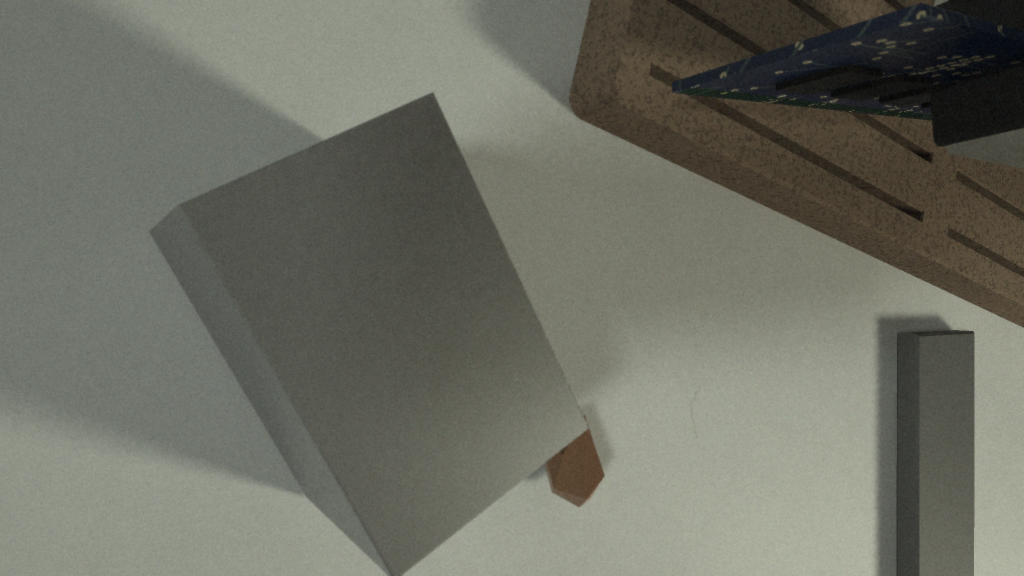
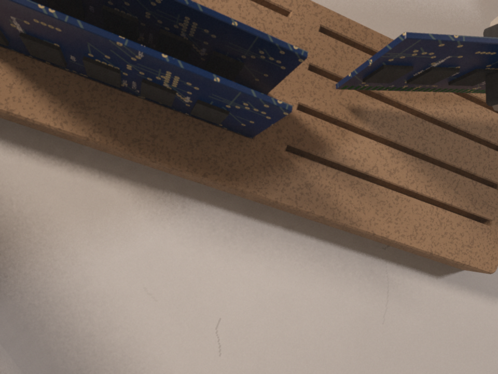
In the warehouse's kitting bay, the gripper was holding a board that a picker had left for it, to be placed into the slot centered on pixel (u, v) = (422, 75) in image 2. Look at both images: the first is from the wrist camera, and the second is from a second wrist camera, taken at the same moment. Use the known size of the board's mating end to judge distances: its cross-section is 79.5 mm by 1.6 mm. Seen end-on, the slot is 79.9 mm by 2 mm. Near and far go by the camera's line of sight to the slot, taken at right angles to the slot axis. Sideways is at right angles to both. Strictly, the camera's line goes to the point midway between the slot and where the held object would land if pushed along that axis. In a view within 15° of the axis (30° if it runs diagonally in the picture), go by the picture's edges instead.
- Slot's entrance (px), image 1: [806, 152]
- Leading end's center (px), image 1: [825, 105]
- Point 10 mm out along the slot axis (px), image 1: [853, 143]
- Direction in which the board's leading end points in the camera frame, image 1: [-0.56, 0.00, 0.83]
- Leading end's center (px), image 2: [448, 90]
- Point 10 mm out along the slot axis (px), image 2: [443, 65]
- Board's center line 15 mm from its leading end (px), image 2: [483, 74]
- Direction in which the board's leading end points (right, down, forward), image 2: [-0.21, 0.07, 0.97]
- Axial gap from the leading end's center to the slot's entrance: 7 mm
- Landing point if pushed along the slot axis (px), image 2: [432, 96]
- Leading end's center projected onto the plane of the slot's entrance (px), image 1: [791, 113]
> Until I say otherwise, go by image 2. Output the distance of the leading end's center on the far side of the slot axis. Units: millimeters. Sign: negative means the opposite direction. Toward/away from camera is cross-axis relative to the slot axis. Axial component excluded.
1
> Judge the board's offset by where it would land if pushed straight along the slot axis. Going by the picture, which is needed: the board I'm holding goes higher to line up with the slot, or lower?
higher
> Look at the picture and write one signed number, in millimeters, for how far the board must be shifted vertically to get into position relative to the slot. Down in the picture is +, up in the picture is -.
-8 mm
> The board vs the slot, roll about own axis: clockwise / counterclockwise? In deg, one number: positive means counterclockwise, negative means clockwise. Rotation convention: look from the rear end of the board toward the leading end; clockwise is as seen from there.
19
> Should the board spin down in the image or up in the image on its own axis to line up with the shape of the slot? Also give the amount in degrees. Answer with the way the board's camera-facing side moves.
Up, 19 degrees
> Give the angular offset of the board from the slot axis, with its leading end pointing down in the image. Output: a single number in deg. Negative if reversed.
2
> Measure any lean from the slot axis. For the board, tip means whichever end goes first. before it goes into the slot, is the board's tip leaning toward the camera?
no
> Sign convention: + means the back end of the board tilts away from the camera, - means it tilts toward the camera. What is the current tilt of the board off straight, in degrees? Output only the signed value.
-4
